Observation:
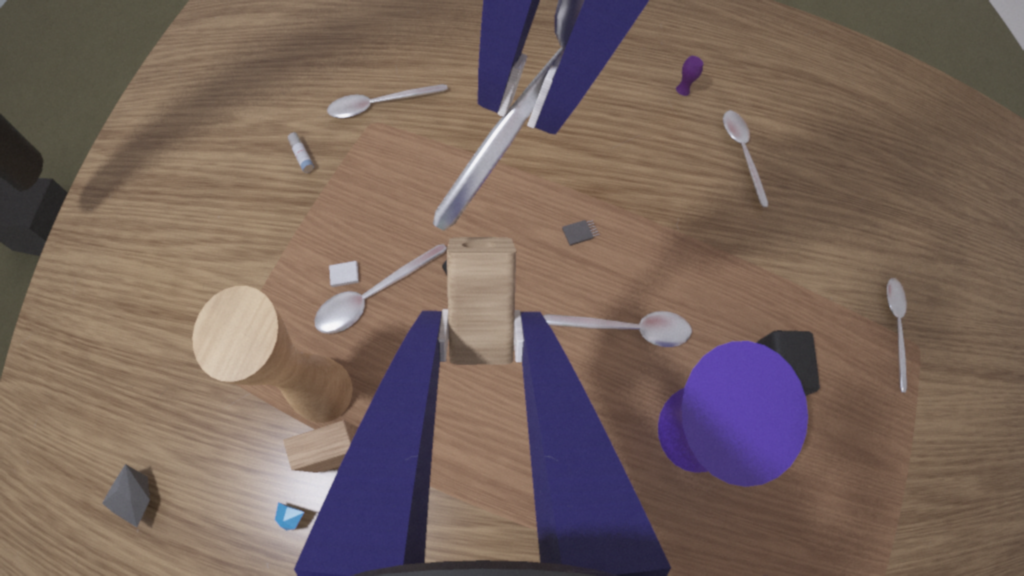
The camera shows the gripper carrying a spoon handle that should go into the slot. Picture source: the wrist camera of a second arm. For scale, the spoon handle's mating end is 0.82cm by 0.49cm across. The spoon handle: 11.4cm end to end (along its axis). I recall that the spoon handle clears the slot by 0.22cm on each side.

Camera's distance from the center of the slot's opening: 17.6 cm

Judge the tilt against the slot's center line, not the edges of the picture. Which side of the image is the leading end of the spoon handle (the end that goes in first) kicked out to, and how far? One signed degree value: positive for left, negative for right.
34°
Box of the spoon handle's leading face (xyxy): [432, 223, 444, 230]

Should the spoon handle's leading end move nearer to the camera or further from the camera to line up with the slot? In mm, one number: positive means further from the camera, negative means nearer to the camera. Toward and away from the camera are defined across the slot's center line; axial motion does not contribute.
4.5

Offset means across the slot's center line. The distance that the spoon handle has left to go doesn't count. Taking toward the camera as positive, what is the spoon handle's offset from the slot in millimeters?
4.5 mm

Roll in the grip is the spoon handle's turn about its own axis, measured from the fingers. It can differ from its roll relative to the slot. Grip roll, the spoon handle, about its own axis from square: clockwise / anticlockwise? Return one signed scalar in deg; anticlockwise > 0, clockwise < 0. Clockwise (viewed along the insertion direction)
27

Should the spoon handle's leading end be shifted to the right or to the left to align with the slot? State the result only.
Right
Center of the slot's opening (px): x=479, y=244

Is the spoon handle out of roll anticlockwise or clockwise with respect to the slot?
Anticlockwise
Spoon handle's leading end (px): x=438, y=227
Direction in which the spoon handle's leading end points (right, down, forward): [-0.58, 0.78, 0.23]
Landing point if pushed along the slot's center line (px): x=439, y=248
